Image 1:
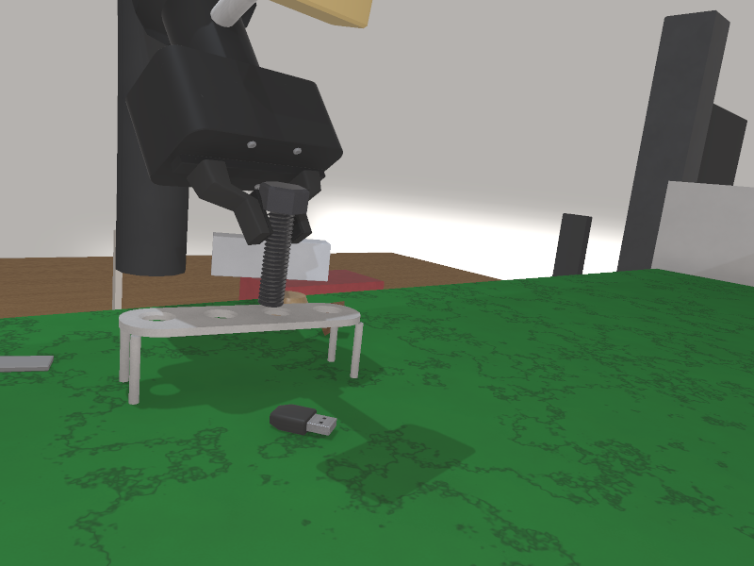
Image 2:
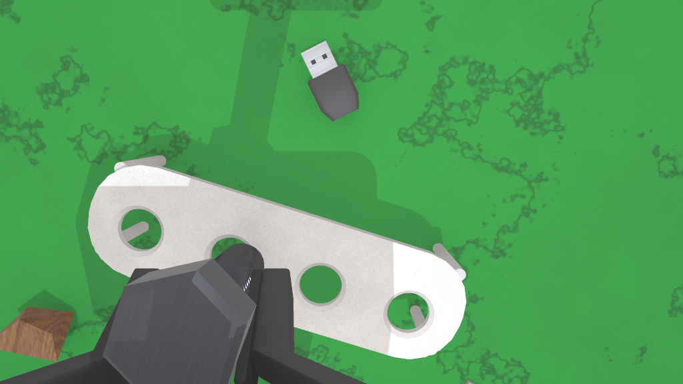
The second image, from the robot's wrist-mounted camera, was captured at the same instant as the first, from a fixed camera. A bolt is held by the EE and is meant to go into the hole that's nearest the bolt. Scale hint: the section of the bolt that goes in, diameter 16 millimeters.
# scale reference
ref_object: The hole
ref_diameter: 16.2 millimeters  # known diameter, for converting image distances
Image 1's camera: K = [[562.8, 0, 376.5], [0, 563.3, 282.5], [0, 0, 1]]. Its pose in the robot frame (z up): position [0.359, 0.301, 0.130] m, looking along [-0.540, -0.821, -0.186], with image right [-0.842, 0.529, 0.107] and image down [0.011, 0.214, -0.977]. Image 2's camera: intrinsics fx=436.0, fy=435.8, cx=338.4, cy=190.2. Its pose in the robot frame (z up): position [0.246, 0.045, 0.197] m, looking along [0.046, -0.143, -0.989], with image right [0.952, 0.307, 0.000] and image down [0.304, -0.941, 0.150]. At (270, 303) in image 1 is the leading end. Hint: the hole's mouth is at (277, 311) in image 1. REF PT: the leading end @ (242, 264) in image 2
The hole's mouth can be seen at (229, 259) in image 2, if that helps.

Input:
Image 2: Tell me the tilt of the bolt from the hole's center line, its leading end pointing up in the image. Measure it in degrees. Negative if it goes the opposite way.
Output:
-6

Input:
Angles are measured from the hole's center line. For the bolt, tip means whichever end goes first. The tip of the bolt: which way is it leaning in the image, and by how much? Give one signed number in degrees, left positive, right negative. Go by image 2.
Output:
2°
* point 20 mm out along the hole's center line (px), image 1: (279, 279)
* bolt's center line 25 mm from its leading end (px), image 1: (275, 263)
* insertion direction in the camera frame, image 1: [-0.11, 0.98, 0.19]
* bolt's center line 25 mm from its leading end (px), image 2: (226, 281)
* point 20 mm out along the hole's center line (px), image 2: (214, 278)
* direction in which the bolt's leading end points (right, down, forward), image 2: [-0.03, -0.04, 1.00]
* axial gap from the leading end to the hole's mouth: 6.0 mm
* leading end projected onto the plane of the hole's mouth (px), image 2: (245, 259)
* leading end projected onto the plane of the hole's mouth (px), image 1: (269, 312)

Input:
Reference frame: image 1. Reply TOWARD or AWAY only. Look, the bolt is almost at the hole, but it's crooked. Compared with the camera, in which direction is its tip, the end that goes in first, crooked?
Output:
AWAY

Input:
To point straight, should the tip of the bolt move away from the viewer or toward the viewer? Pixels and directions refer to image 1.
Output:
toward

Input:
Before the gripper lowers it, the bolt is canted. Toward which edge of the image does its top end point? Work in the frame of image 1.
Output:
Right

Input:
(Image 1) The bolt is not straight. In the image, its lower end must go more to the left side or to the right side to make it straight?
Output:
right
